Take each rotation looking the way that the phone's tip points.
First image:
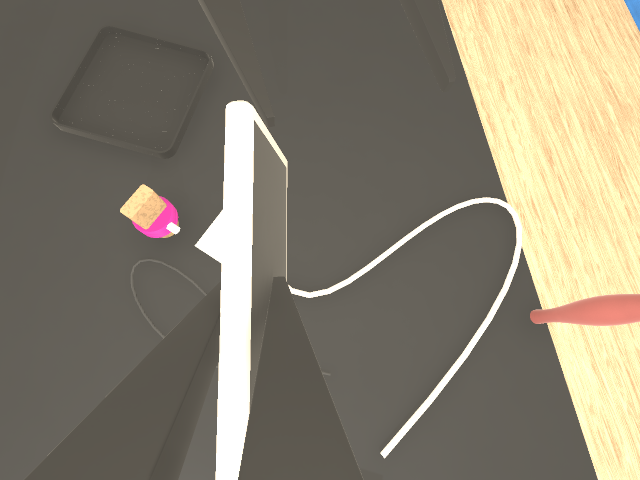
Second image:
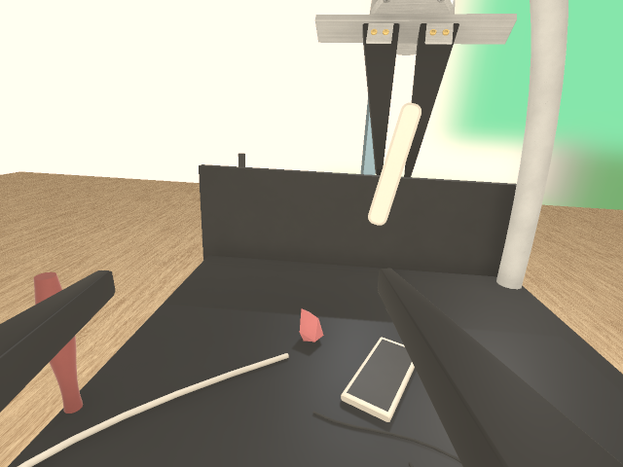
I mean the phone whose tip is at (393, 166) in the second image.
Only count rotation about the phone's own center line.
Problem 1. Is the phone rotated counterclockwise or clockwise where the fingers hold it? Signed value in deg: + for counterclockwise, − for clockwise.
11

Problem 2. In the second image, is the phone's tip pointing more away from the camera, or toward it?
toward

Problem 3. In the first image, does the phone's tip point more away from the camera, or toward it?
away

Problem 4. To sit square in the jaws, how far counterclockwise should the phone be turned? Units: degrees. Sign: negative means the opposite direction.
-11
